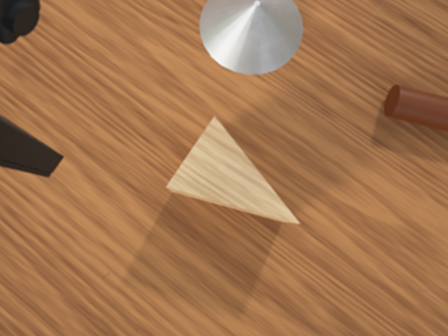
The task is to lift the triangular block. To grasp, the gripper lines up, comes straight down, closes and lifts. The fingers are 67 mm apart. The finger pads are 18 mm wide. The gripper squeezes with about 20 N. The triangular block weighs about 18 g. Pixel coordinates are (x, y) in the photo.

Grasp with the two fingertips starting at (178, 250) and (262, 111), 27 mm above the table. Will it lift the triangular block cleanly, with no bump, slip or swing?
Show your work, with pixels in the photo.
Way in: clear.
The fingers overlap it by 8 mm from their tips.
Width at the pads: 29 mm
Once gripped, the pads press on it about 20° from head-on.
Weight: about 18 g
Center of mass: (223, 178), 1 mm horizontally from the middle of where it's gripped
The pads can hold that.
Answer: Yes
